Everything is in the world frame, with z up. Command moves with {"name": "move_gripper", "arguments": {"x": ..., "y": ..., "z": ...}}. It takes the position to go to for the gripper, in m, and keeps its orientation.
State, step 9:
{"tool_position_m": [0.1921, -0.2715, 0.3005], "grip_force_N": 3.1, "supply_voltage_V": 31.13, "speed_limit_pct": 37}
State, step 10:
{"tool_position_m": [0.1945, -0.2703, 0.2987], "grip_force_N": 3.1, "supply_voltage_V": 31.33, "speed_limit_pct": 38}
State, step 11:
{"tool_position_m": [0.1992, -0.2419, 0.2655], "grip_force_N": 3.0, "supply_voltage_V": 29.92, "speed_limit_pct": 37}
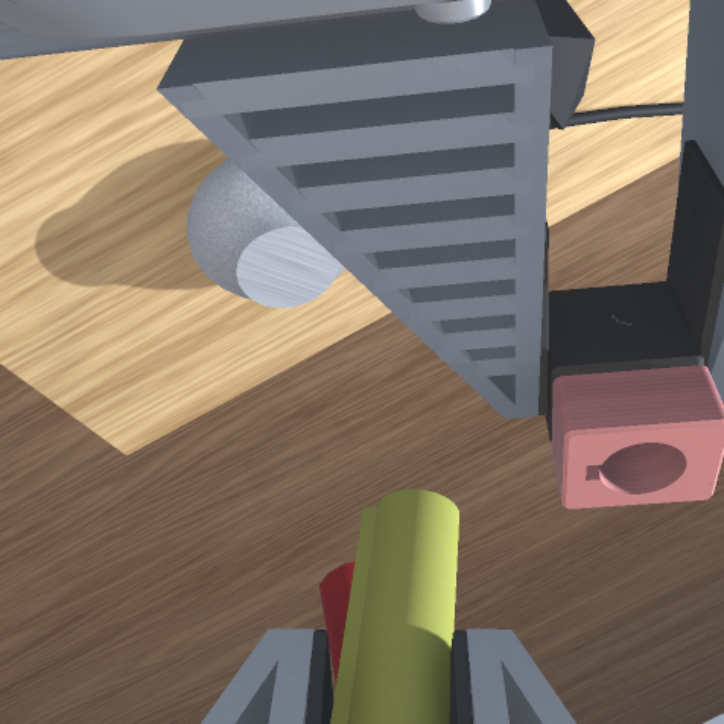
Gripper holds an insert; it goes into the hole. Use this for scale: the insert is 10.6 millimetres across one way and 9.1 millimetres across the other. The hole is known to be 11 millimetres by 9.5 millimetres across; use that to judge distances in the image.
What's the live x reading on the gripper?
0.1992 m

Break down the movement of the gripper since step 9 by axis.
[0.0071, 0.0296, -0.0350]

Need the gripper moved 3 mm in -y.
{"name": "move_gripper", "arguments": {"x": 0.1992, "y": -0.2449, "z": 0.2655}}
